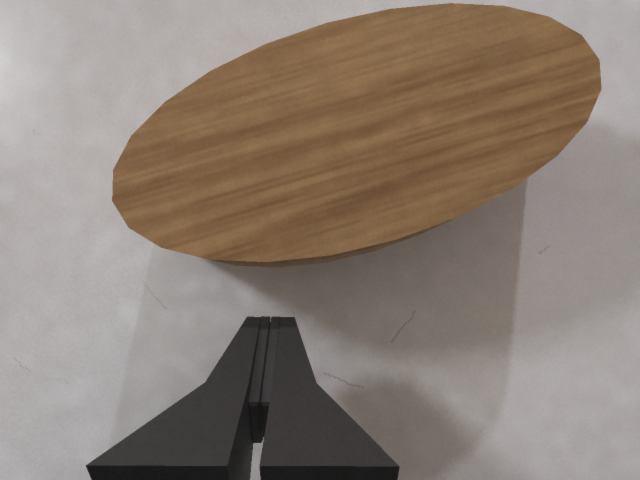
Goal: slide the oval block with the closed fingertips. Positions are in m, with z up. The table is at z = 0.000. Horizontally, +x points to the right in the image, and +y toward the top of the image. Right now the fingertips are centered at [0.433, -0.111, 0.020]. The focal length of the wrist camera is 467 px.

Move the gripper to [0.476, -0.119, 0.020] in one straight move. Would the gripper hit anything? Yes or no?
No

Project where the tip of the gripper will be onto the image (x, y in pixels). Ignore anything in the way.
[451, 365]

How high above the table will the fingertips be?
0.020 m
